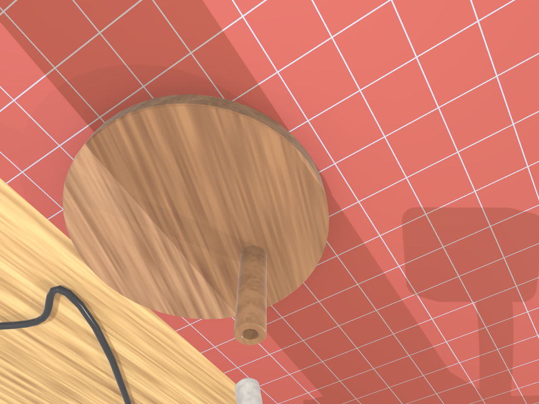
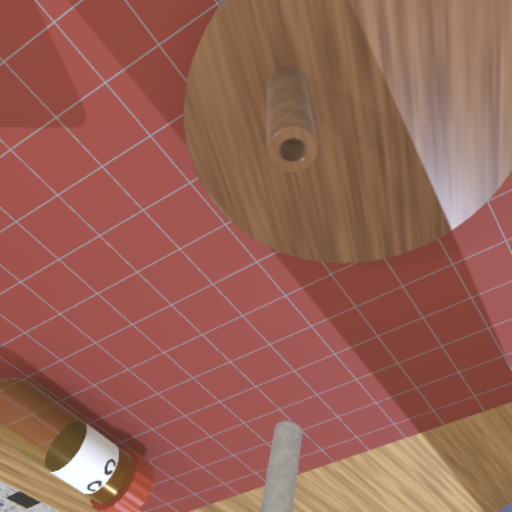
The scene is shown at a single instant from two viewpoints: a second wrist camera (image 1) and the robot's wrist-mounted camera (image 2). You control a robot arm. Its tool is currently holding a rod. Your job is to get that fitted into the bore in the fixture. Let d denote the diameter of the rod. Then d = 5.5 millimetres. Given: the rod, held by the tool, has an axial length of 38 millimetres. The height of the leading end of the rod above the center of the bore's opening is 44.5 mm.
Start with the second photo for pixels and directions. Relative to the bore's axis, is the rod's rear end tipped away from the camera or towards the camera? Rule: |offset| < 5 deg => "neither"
neither
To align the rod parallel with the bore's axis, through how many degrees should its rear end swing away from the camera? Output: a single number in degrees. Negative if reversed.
-1.7
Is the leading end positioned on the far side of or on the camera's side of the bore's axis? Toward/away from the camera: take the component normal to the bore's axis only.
Far side
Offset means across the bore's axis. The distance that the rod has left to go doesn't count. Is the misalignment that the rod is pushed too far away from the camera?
Yes
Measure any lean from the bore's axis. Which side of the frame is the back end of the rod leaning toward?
Left
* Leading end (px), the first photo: (246, 383)
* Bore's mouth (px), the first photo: (250, 335)
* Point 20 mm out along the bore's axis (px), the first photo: (247, 385)
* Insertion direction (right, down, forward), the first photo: [0.00, -0.55, 0.84]
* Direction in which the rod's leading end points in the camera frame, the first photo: [-0.18, -0.50, 0.85]
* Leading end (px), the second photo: (289, 425)
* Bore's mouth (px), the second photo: (293, 151)
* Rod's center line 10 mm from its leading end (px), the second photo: (281, 476)
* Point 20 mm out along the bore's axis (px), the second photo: (297, 197)
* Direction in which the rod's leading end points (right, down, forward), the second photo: [0.17, -0.57, 0.80]
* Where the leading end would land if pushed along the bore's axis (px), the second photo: (282, 275)
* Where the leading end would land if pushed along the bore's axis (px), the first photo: (252, 254)
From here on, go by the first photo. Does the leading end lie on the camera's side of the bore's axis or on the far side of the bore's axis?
Camera's side
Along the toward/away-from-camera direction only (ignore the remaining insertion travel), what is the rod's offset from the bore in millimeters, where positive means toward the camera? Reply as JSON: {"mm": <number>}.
{"mm": 38.1}
